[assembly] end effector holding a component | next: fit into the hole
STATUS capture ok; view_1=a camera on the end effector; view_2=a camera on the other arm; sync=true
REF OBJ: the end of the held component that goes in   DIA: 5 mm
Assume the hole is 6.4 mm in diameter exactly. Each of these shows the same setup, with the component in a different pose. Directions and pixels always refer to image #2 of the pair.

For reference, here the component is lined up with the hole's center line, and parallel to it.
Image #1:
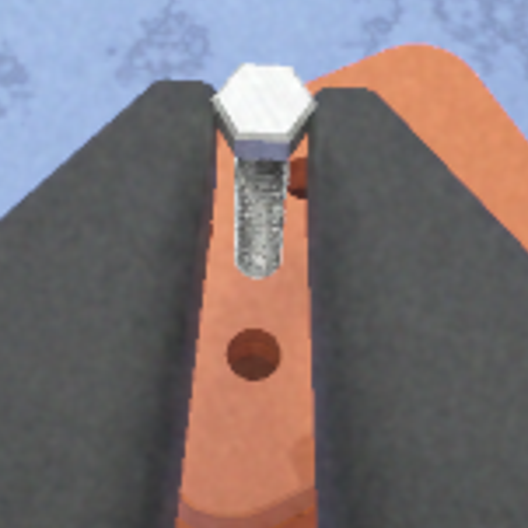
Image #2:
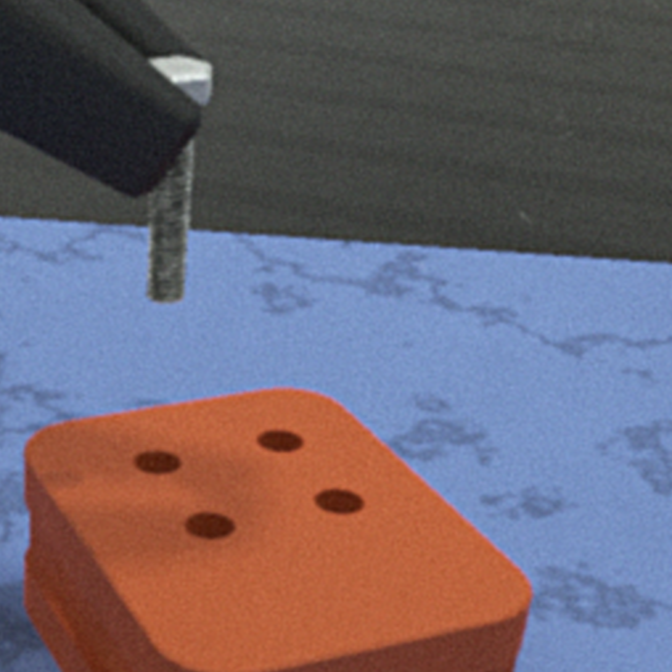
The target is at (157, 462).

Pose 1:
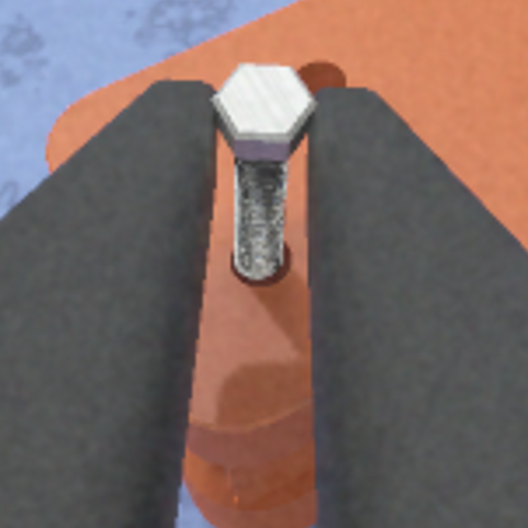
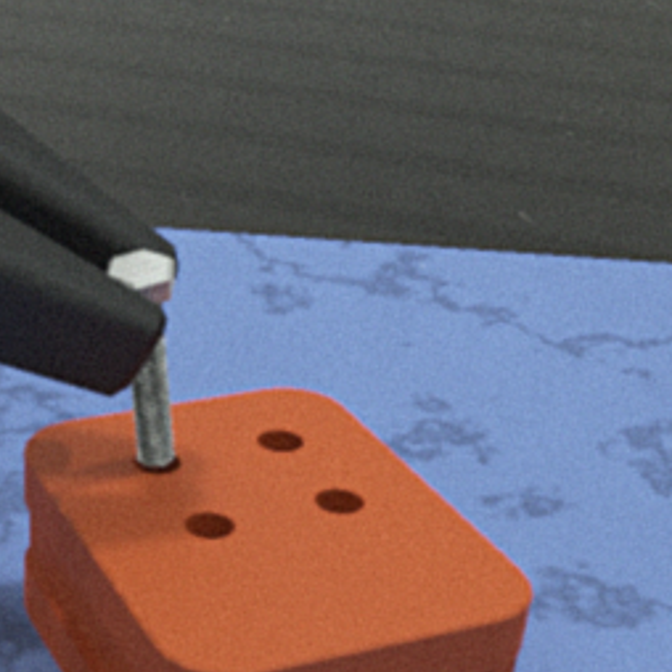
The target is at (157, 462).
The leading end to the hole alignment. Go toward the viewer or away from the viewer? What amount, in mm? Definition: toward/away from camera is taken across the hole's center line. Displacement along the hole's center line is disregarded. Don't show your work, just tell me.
0 mm

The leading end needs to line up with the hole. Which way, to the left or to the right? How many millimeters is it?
0 mm
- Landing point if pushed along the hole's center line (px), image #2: (155, 461)
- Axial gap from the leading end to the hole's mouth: 1 mm

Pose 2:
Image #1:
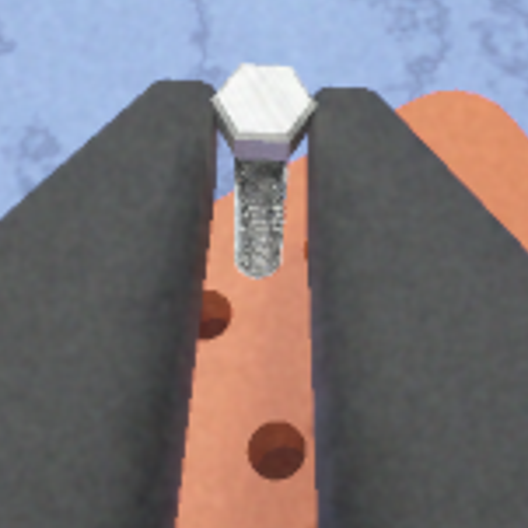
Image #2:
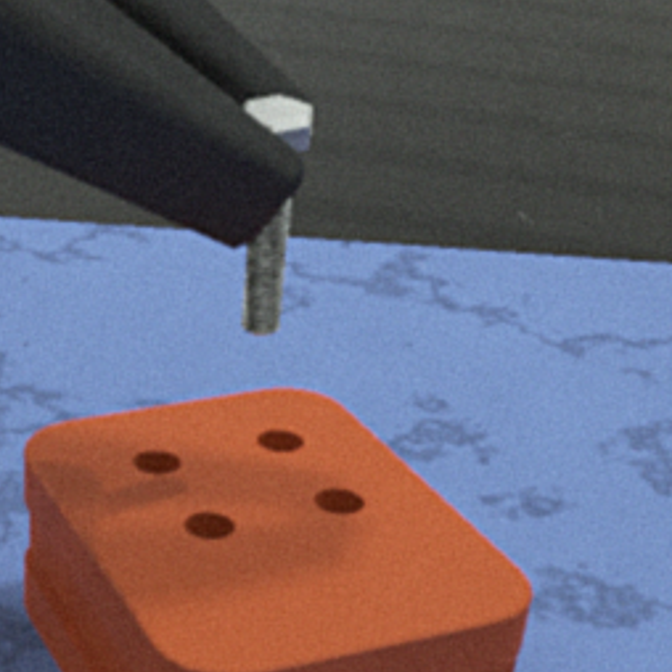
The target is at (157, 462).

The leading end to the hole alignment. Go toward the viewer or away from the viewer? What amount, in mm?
1 mm away

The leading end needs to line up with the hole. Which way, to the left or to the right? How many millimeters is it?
12 mm left
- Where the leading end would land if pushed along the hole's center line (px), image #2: (248, 470)
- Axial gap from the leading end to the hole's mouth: 20 mm

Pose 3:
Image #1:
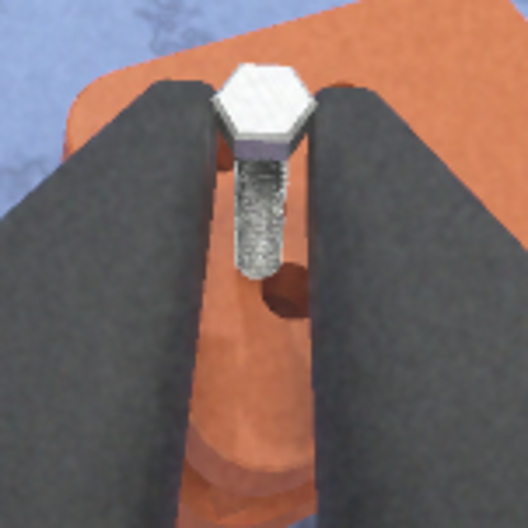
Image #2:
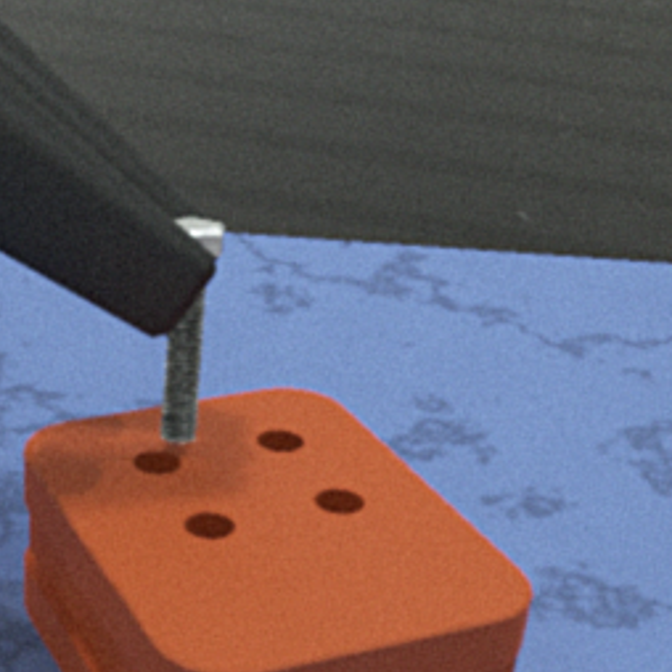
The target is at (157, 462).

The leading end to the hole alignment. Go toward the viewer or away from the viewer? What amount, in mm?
4 mm toward

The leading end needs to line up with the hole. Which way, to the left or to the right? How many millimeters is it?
3 mm left
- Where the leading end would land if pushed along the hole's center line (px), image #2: (177, 449)
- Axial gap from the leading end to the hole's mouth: 2 mm

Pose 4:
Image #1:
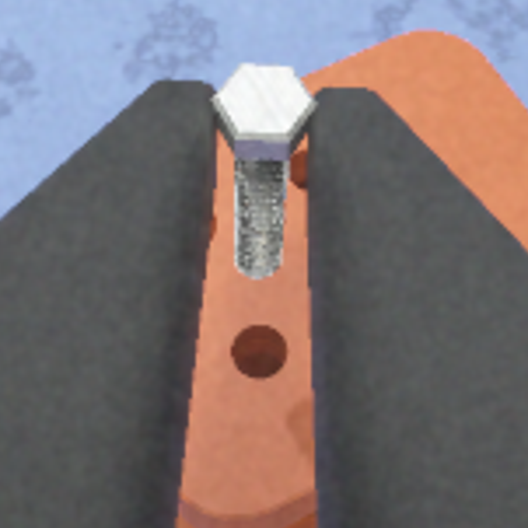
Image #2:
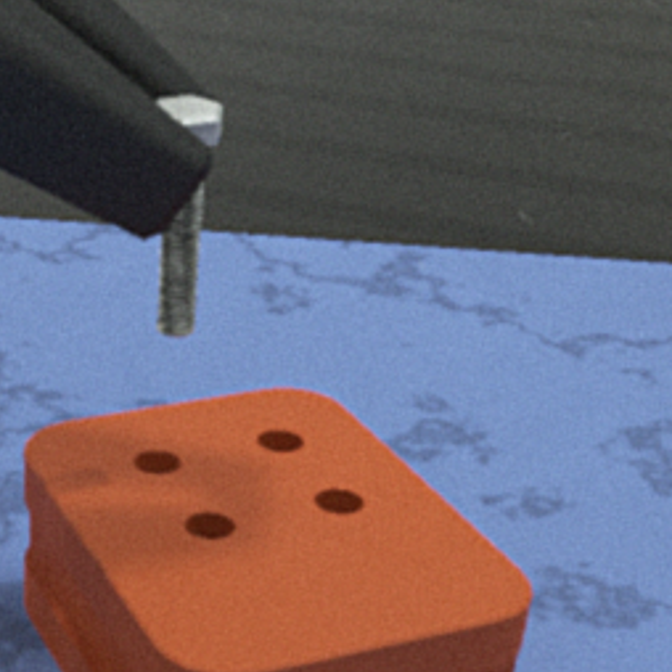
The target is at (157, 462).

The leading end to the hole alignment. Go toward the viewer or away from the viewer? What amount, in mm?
0 mm

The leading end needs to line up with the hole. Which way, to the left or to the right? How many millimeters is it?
1 mm left
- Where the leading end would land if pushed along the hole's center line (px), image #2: (168, 463)
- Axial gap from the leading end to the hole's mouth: 19 mm

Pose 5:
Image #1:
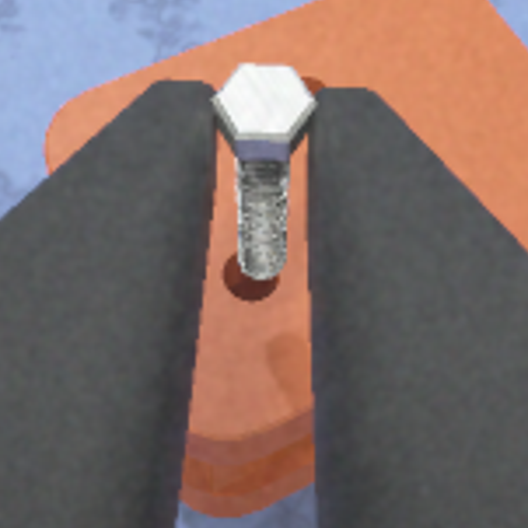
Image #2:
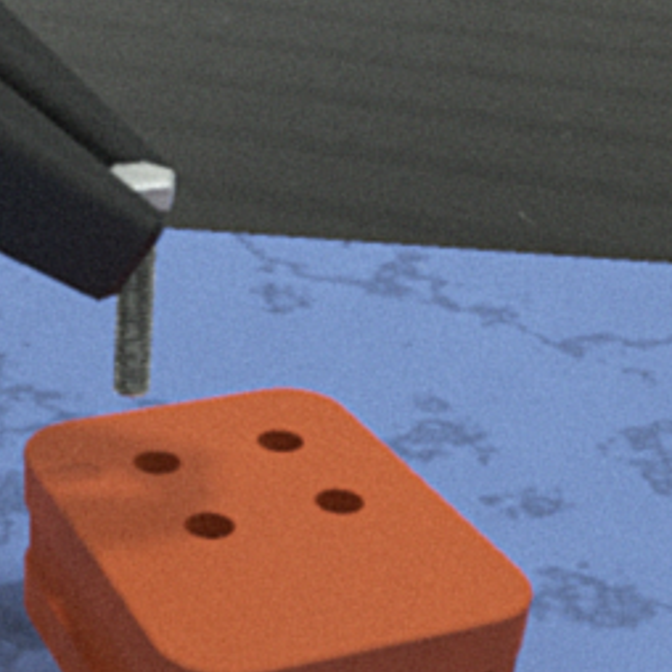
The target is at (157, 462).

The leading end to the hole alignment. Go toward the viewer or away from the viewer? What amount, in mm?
1 mm away

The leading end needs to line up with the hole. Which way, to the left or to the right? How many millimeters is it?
4 mm right
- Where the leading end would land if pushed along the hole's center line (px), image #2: (128, 463)
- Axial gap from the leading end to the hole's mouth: 11 mm
